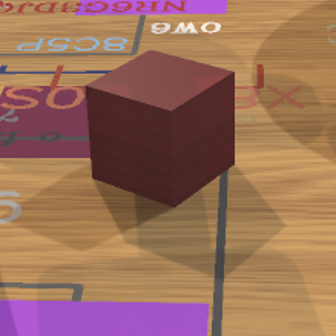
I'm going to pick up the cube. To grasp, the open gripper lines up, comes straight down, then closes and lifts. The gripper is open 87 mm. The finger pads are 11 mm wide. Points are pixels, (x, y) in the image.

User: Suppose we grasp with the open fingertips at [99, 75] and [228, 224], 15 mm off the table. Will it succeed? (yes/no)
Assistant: yes
